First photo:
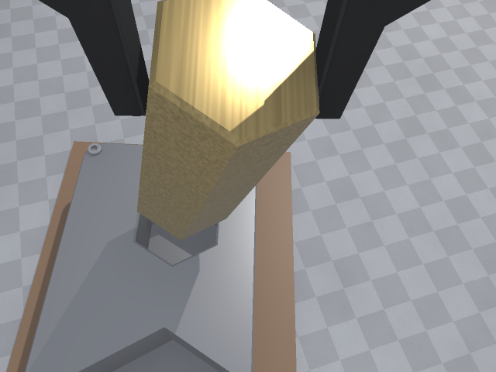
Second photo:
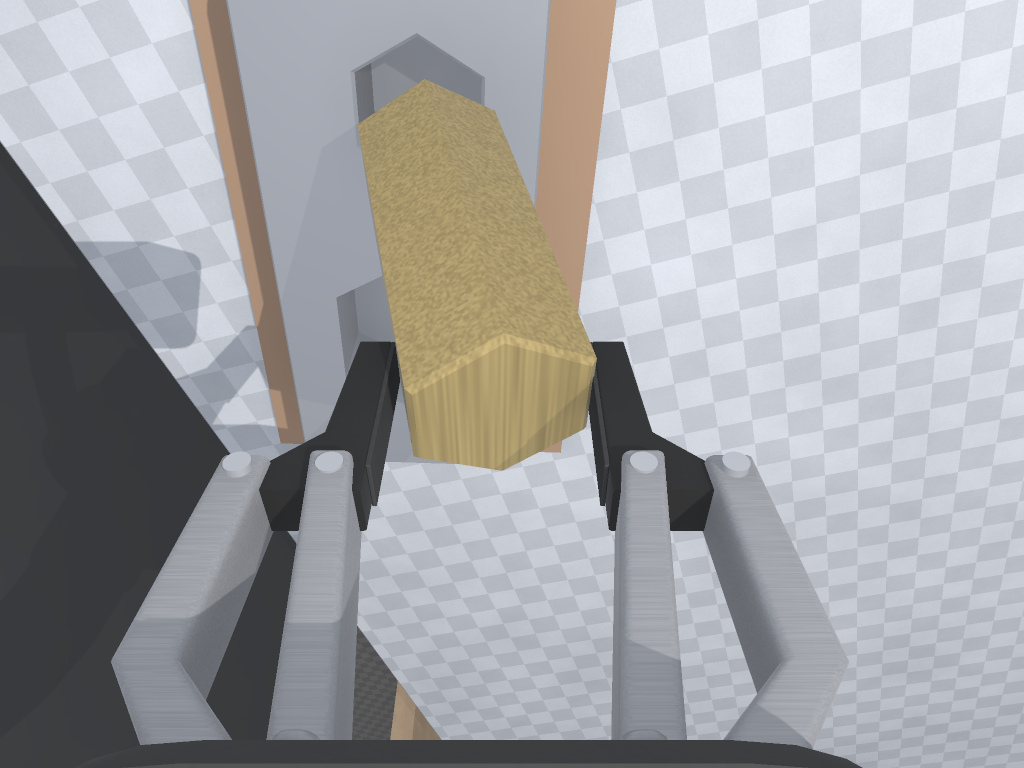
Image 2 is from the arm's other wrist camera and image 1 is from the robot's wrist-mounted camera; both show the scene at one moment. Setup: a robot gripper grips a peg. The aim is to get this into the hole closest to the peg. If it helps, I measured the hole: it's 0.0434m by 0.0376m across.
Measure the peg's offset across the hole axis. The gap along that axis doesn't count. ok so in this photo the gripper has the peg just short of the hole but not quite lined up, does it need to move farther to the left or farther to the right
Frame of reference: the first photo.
farther to the left
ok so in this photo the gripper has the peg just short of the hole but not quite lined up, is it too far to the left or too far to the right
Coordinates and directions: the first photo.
too far to the right
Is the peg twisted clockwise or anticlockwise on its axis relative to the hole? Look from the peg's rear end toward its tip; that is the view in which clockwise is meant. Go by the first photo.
Anticlockwise
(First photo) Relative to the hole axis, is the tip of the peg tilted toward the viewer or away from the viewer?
Away
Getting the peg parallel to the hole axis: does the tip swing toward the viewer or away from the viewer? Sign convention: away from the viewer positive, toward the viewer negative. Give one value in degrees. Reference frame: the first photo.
-13
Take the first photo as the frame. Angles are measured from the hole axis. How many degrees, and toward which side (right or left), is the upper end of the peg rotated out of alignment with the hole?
10° to the right
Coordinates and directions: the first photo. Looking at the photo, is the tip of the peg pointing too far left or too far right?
It's pointing too far left.
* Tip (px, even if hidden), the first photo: (183, 191)
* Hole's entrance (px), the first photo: (177, 220)
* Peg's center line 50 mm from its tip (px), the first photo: (204, 141)
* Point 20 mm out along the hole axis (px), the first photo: (173, 201)
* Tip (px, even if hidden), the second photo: (429, 150)
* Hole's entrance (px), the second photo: (419, 113)
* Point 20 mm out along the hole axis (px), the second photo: (412, 138)
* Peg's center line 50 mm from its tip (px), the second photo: (462, 267)
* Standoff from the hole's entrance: 28.9 mm
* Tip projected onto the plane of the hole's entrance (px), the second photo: (437, 113)
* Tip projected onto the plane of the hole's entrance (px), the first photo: (189, 221)
